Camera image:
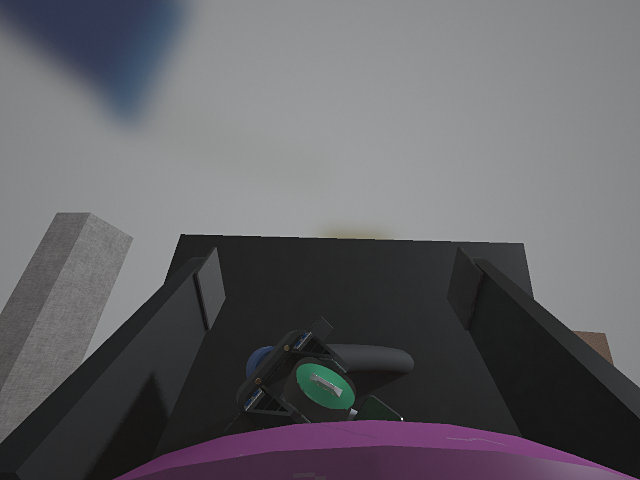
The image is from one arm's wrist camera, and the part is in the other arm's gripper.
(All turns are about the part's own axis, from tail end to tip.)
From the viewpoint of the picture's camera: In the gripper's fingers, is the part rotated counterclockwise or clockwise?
counterclockwise
